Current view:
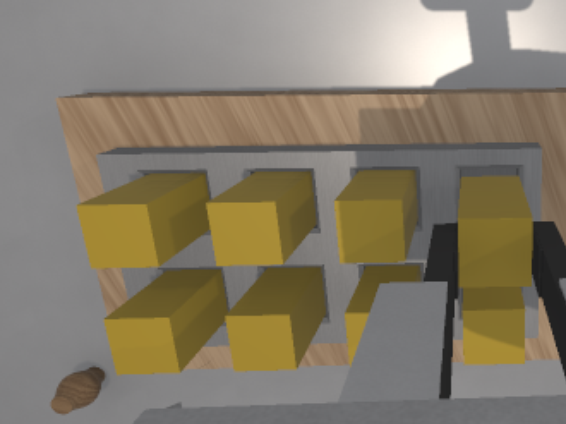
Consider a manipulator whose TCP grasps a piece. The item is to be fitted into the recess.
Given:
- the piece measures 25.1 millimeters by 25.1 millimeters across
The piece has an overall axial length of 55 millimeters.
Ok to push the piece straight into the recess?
Yes. It's lined up and straight, so slide it straight in.
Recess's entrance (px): (489, 198)
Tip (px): (490, 203)
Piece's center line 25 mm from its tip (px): (492, 223)
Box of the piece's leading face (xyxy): [461, 175, 518, 231]
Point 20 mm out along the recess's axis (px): (491, 212)
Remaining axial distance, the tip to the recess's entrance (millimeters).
Can't tell exactly at this size: roughly 4 to 29 mm. A closer look would help.
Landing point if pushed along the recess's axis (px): (489, 198)
